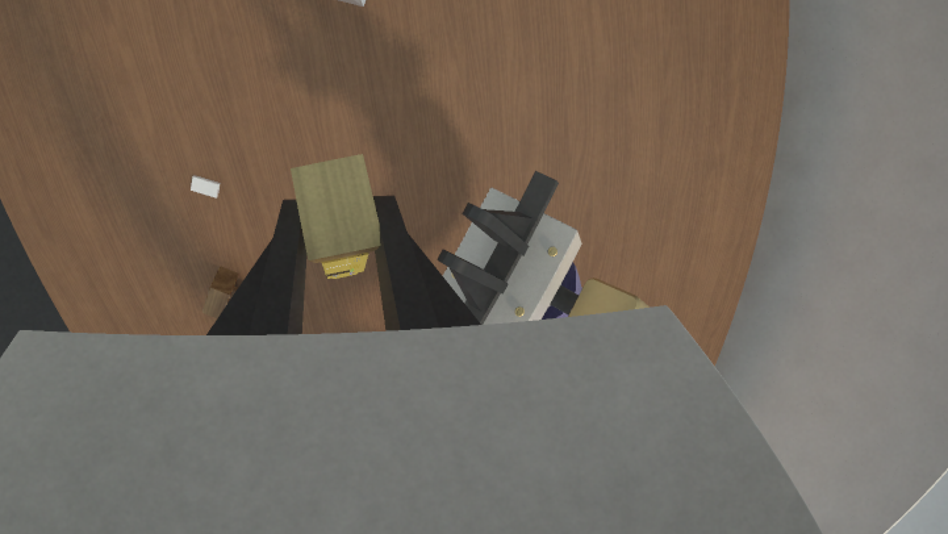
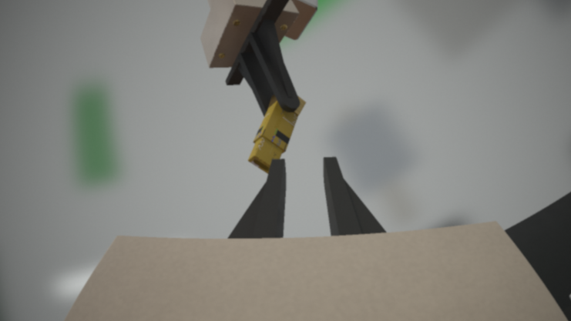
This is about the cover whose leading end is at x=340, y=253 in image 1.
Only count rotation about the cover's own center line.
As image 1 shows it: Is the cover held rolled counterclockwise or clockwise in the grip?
Counterclockwise
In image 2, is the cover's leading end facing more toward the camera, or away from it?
Toward
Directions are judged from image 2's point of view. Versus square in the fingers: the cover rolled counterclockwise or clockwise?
Clockwise
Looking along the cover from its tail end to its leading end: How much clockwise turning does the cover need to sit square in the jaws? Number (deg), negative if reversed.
10
